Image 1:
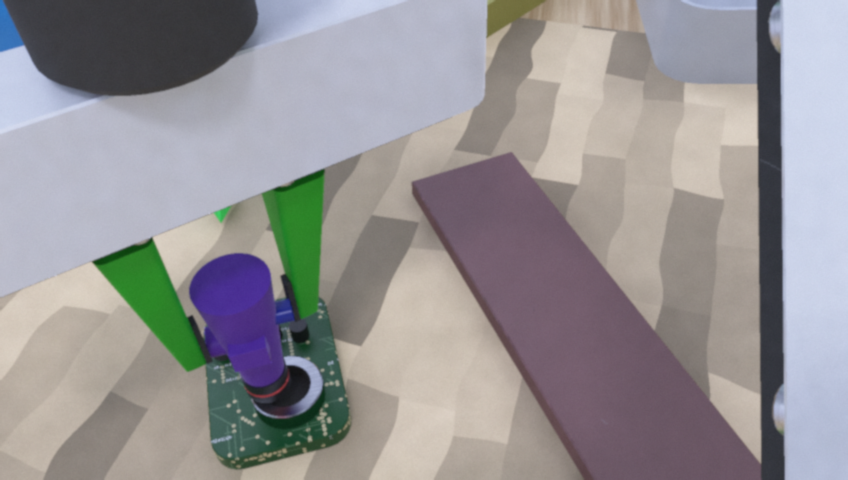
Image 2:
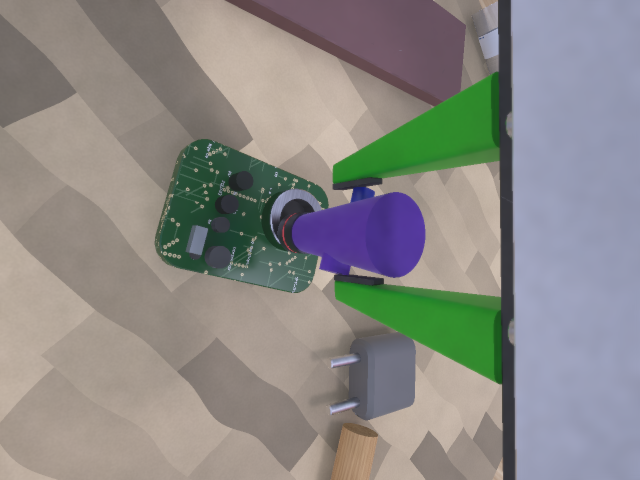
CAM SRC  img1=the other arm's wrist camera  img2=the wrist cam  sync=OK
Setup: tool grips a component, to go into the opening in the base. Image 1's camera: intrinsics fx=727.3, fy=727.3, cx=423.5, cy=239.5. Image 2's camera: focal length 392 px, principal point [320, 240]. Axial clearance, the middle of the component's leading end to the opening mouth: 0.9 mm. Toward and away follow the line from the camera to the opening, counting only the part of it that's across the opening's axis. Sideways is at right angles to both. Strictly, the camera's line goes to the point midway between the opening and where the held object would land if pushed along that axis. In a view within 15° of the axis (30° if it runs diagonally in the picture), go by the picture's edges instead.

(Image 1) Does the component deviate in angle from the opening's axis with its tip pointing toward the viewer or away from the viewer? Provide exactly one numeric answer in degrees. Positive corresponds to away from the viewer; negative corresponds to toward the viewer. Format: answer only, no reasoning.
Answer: 0
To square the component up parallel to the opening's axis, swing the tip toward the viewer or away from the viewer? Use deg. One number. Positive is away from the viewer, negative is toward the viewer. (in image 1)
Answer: 0
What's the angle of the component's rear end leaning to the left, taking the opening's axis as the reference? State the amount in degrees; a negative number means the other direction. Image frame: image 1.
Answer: +1
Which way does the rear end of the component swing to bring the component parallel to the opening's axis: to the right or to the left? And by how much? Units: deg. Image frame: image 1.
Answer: 1° right
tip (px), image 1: [269, 384]
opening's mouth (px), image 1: [286, 385]
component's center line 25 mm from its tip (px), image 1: [251, 338]
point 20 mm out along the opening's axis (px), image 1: [274, 348]
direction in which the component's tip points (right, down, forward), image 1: [0.05, 0.69, 0.72]
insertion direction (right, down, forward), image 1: [0.04, 0.70, 0.72]
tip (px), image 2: [294, 232]
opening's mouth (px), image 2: [298, 220]
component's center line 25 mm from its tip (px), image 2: [336, 233]
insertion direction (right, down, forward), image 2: [-0.58, 0.00, 0.81]
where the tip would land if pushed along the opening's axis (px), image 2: [292, 232]
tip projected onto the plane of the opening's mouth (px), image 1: [269, 386]
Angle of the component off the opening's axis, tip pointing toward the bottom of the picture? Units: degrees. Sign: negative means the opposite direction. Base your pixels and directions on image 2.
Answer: -1
